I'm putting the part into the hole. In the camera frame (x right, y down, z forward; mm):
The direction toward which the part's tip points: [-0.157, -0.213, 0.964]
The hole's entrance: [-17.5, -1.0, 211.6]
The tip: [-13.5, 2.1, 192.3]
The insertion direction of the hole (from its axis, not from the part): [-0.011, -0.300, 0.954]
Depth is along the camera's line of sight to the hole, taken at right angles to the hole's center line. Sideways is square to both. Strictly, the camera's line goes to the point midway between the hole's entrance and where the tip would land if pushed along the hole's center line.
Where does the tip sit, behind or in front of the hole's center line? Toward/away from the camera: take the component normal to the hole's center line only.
in front
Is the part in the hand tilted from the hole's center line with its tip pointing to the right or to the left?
left
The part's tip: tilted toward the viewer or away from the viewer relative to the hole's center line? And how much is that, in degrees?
away, 7°
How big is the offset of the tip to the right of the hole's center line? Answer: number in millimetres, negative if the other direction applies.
3.1
